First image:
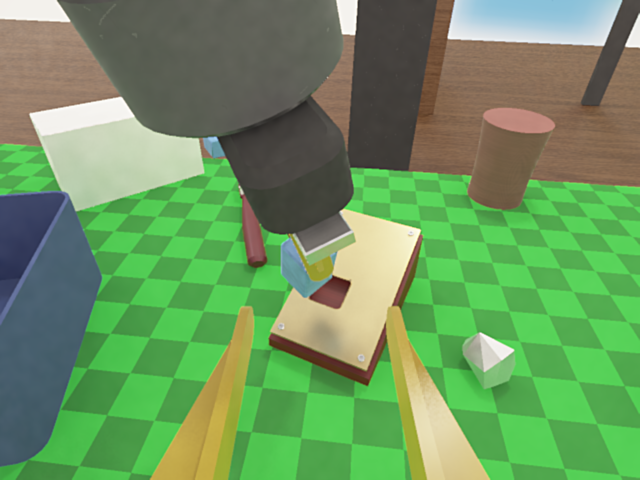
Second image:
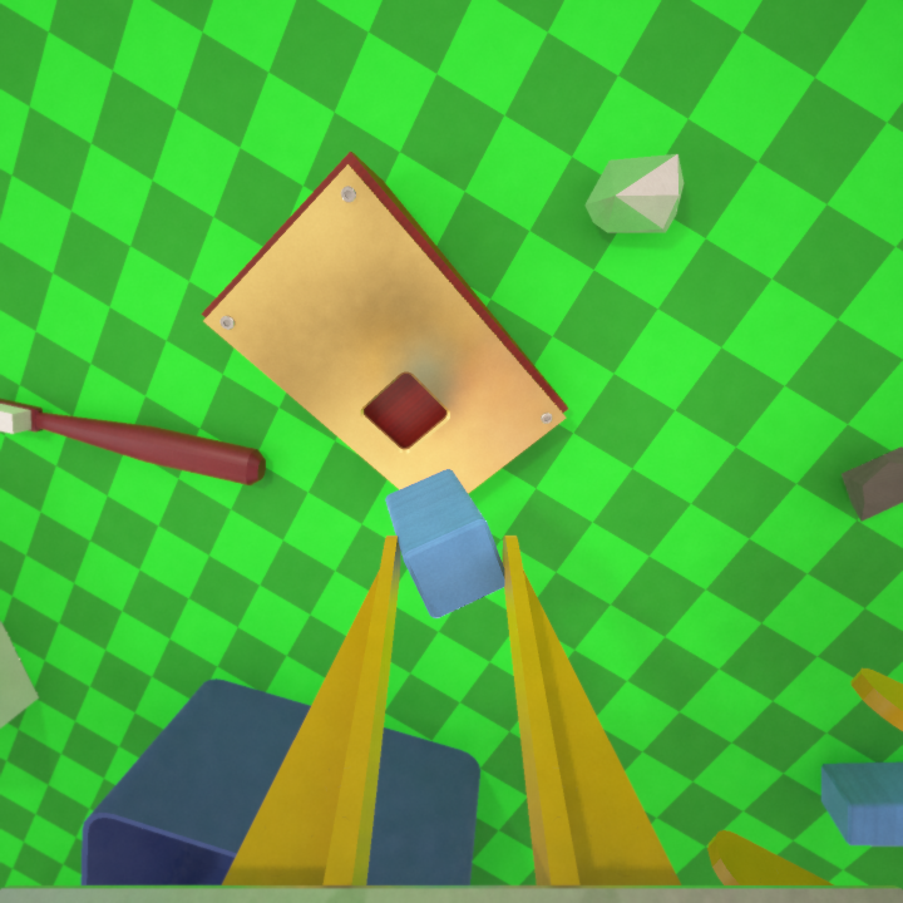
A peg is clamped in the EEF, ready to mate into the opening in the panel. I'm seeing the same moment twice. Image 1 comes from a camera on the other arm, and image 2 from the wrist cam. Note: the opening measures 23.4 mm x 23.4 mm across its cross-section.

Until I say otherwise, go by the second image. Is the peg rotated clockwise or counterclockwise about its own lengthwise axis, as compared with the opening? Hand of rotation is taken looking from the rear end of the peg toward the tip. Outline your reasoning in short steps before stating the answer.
Across its tip, its midline runs from (399, 523) to (459, 496)
Matched to the opening, that would run from (406, 532) to (453, 487)
So it's rolled about 23° clockwise
Answer: Clockwise

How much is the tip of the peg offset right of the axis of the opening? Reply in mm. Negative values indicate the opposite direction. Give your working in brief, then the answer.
Tip at (429, 510), opening at (405, 414)
Gap along the axis ≈ 40.4 mm
Pushed straight in, it lands at (425, 447)
Its miss has a component of 17.6 px right
Scale that way ≈ 2.69 px/mm
Offset = 17.6 / 2.69 = 6.5 mm
Answer: 6.5

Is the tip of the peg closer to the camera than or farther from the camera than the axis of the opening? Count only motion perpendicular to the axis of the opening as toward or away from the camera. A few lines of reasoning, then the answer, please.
The second image: tip at (429, 510), opening at (405, 414)
The first image: tip at (306, 275), opening at (329, 289)
Let g be the gap along the axis, d the offset away from the second image's camera, and s the offset to the right in the second image
s ≈ 6.5 mm
In the second image it looks 29.8 mm out along the axis: 0.42 g + 0.9 d - 0.04 s = 29.8
In the first image it looks 10.8 mm out along the axis: 0.49 g - 0.23 d - 0.84 s = 10.8
Solving: g = 40.1 mm, d = 14.7 mm
Answer: Farther

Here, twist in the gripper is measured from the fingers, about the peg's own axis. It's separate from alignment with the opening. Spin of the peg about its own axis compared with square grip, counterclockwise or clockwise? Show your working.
Across its tip, its midline runs from (399, 523) to (459, 496)
Square in the fingers, that would run from (397, 513) to (461, 506)
So it's rolled about 20° counterclockwise
Answer: Counterclockwise

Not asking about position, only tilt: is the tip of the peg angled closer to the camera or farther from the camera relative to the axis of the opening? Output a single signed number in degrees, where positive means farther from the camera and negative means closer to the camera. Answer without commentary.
8

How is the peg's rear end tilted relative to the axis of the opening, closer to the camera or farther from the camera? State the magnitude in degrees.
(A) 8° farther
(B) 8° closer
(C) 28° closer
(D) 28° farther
B

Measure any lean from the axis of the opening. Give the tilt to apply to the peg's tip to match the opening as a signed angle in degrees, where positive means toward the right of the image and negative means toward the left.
+10°

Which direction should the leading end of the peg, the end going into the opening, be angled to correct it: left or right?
right
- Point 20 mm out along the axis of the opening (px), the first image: (326, 274)
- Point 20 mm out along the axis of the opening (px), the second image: (406, 440)
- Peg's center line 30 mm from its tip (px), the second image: (454, 561)
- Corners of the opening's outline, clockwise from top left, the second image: (359, 413), (406, 371), (450, 415), (404, 453)
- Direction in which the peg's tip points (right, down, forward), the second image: [-0.25, -0.35, 0.91]
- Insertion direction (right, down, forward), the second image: [-0.08, -0.49, 0.87]
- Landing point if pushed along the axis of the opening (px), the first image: (315, 305)

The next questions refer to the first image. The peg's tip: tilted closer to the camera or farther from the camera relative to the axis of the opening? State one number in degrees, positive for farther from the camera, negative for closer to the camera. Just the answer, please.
8

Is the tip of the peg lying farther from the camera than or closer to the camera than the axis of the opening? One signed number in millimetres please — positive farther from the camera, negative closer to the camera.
-9.6

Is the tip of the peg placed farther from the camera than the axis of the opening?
No
